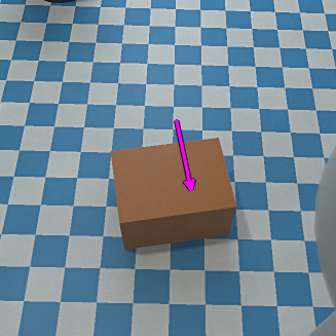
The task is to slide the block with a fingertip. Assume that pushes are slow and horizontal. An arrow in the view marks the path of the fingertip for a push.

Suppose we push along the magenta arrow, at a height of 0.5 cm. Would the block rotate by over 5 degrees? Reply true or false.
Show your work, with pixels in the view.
The push goes from [176, 121] to [190, 189].
In the view, it goes mostly down.
The center of mass is at [171, 194]. Projected to the push's height, it's at [171, 204].
The push's line passes right of the center of mass.
Pushing down, right of the center of mass, turns it clockwise.
Answer: true
